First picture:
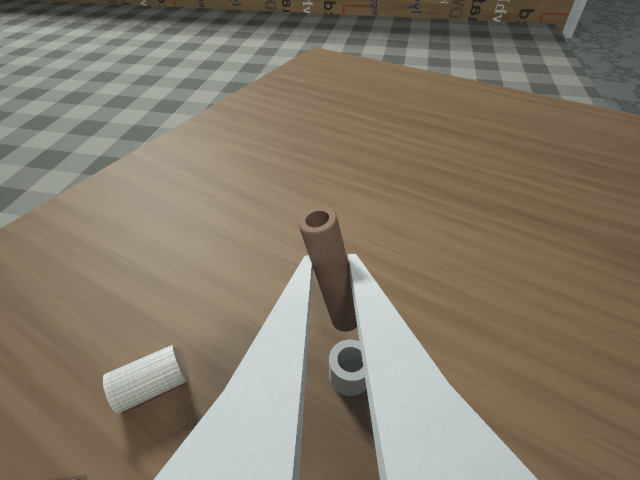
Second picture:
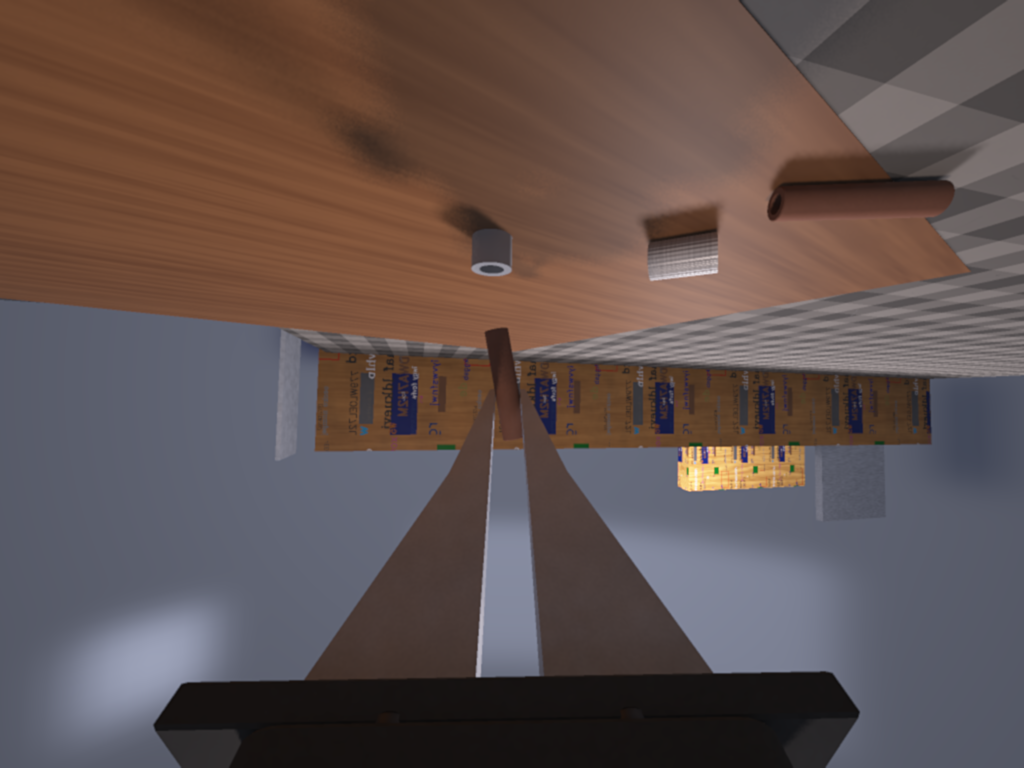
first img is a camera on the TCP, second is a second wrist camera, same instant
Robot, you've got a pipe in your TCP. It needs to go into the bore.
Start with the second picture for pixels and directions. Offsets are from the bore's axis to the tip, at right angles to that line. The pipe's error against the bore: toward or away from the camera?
Away

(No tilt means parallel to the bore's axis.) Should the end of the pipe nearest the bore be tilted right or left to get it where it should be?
right

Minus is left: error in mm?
2.7 mm
